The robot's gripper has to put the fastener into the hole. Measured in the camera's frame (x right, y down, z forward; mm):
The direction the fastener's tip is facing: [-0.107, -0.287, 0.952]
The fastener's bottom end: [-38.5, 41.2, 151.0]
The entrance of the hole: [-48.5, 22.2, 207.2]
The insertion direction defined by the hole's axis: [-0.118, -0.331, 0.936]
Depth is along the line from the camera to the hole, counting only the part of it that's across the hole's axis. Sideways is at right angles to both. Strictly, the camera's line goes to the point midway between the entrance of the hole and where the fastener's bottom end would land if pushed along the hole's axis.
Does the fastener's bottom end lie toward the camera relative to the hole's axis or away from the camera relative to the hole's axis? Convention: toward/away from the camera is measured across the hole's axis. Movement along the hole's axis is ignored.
toward
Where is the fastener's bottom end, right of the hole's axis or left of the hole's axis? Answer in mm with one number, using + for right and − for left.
3
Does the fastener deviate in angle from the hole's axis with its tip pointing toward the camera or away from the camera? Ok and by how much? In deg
away, 2°
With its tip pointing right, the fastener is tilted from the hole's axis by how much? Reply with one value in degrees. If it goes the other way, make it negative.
1
